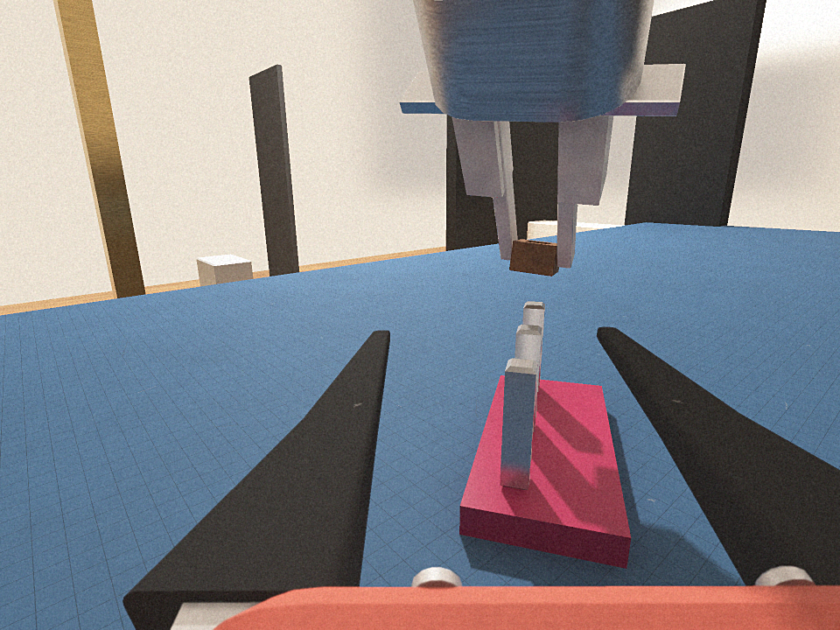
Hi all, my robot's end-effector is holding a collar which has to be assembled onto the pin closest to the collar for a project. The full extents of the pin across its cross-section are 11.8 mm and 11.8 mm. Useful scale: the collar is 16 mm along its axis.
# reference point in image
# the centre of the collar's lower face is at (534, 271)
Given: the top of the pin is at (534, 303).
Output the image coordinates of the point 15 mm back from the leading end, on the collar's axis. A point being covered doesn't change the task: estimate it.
(538, 244)
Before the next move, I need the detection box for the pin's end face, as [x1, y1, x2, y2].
[526, 301, 542, 305]
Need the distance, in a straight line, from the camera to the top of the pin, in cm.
27.6 cm
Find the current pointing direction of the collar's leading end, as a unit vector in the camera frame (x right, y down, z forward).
[-0.09, 0.97, 0.24]
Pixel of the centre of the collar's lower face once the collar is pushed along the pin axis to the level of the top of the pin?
(532, 305)
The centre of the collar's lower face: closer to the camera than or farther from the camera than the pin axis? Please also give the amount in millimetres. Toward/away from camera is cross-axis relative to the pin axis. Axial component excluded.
Can't tell exactly from this view: probably between 11.0 mm closer and 1.0 mm closer. I'd look again from closer, or from another side.
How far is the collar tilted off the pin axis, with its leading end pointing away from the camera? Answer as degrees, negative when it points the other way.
-3.6
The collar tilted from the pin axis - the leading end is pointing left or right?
left
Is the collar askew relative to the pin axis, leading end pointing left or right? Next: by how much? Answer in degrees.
left, 4.9°
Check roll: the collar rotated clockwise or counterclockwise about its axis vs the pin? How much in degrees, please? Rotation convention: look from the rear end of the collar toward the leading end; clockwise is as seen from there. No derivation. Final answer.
clockwise, 8.1°
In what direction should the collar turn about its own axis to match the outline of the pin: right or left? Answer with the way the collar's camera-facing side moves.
right
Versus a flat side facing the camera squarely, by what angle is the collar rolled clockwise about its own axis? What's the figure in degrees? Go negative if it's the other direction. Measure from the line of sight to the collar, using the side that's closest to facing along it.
9.8
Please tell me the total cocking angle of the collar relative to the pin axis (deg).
6.1°
